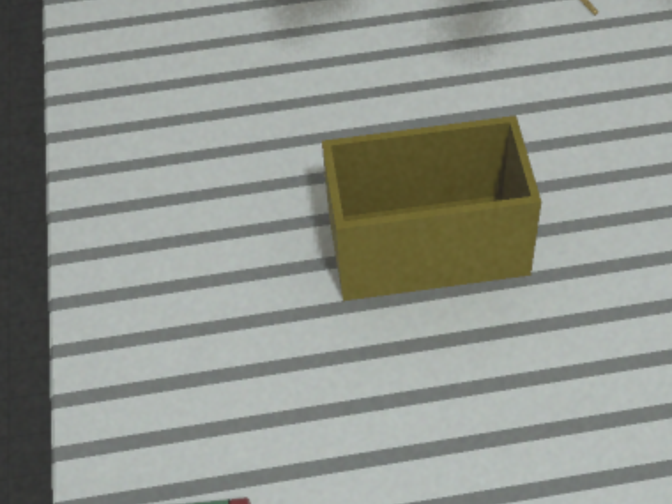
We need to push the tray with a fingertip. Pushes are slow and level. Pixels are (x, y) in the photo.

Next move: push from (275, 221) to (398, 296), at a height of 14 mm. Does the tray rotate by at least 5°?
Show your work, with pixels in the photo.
In the photo, it goes mostly right.
The center of mass is at (428, 215). Projected to the push's height, it's at (428, 228).
The push's line passes below the center of mass.
Pushing right, below the center of mass, turns it counterclockwise.
Answer: Yes
